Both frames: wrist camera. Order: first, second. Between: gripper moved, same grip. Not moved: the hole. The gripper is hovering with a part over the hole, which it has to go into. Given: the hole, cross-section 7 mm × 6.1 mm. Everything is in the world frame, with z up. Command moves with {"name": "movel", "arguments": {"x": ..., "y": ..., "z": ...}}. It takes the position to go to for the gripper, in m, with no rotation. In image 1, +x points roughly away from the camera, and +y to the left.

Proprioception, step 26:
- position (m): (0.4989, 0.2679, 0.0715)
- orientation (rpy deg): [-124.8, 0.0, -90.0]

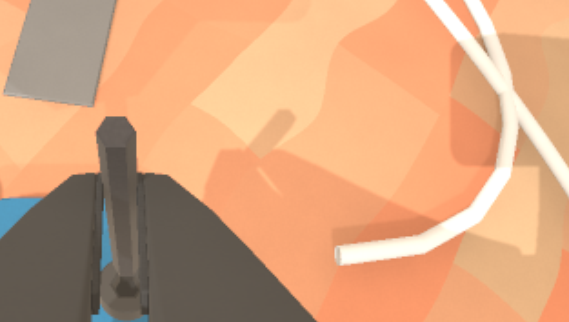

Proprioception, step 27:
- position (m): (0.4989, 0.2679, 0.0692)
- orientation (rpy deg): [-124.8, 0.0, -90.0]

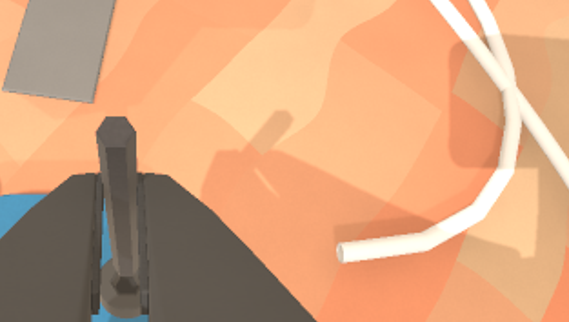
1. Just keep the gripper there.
{"name": "movel", "arguments": {"x": 0.4989, "y": 0.2679, "z": 0.0692}}

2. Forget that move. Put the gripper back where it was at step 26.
{"name": "movel", "arguments": {"x": 0.4989, "y": 0.2679, "z": 0.0715}}
